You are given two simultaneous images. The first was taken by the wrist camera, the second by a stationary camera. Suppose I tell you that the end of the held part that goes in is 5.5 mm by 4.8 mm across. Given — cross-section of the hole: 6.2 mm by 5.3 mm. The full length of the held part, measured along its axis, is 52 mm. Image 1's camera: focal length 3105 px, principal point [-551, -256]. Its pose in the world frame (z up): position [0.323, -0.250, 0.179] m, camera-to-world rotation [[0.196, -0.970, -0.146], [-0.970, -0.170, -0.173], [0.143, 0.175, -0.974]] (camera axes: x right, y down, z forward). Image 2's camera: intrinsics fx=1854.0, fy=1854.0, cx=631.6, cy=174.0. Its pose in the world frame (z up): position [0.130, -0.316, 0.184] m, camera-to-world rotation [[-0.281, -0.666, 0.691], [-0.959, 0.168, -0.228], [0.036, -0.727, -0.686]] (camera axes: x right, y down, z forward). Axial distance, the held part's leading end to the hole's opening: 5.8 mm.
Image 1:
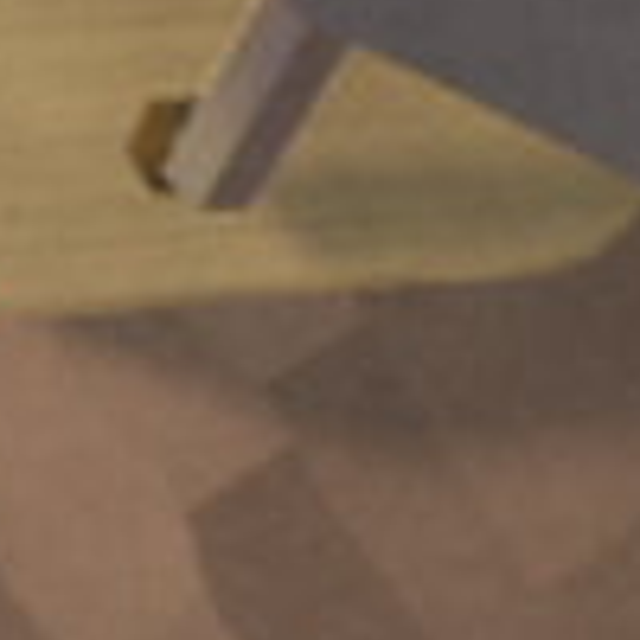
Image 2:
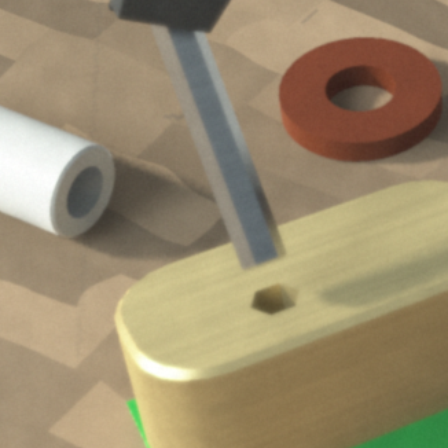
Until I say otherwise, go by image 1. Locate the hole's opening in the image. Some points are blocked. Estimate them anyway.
[178, 146]
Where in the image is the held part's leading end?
[211, 172]
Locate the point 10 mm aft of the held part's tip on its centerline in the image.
[262, 86]
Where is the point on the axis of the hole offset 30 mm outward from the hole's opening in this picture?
[418, 230]
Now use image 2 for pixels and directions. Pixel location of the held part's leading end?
[265, 263]
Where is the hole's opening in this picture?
[275, 298]
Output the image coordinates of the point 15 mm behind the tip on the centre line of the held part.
[220, 143]
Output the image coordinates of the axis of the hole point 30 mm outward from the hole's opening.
[231, 84]
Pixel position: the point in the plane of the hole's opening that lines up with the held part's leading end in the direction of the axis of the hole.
[273, 302]
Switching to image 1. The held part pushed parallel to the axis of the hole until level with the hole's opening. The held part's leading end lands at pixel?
[171, 158]
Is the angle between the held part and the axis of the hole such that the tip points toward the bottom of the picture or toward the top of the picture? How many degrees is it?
30 degrees down
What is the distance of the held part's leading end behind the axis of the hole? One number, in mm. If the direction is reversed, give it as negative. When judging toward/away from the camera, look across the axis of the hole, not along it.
0
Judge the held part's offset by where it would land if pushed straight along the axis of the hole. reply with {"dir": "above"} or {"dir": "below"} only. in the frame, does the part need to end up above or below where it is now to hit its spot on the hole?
{"dir": "above"}
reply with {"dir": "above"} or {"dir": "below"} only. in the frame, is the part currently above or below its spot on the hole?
{"dir": "below"}
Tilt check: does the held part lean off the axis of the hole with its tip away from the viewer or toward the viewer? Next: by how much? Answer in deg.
16 degrees away
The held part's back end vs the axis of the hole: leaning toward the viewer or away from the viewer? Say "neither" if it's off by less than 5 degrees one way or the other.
Toward
